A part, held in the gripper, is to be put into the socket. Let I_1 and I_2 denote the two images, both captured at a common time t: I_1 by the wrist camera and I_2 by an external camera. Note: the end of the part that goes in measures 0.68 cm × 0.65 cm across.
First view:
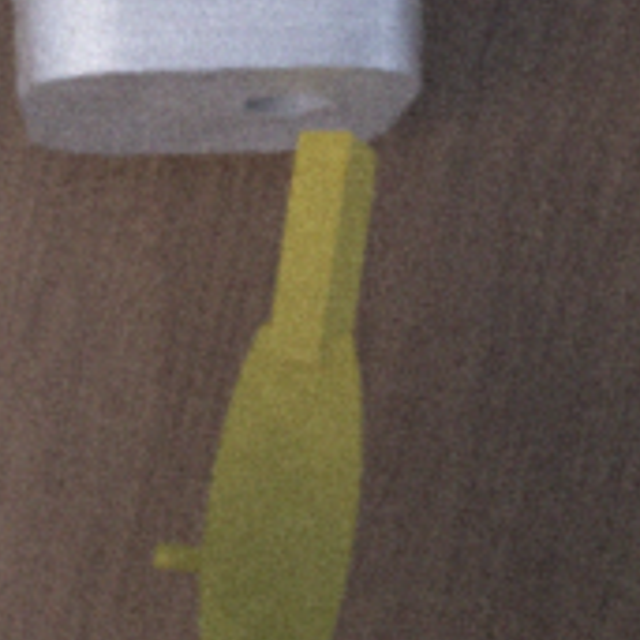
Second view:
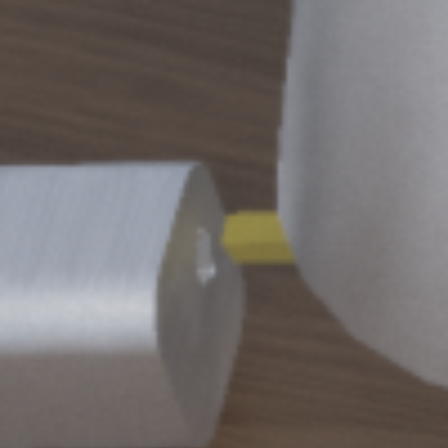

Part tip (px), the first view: (333, 147)
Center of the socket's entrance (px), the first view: (288, 105)
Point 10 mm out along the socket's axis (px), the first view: (290, 233)
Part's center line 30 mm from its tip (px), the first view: (281, 510)
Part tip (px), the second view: (235, 236)
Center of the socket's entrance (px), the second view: (205, 256)
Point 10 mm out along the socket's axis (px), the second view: (279, 255)
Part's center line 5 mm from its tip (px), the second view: (267, 235)
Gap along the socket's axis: 3.3 mm
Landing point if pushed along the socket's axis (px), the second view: (210, 237)
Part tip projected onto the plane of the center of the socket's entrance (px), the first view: (332, 104)

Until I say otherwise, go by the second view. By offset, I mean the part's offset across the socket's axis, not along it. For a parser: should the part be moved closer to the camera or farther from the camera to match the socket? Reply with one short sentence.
It should be moved closer to the camera.

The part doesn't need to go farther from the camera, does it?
No, it doesn't.

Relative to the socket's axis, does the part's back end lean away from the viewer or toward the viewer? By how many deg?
Toward, 17 deg

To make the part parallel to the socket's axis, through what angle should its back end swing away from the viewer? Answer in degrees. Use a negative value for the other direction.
+17

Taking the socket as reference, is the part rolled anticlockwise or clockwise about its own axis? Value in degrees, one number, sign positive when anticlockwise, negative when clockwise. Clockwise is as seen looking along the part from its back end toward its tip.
+3

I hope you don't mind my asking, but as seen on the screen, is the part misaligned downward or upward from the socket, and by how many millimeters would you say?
Upward, 2.6 mm

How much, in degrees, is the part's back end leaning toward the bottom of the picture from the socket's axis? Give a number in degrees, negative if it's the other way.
-1

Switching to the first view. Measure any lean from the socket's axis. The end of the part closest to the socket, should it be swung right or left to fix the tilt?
It should be swung left.

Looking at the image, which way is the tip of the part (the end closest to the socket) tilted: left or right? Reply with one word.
right
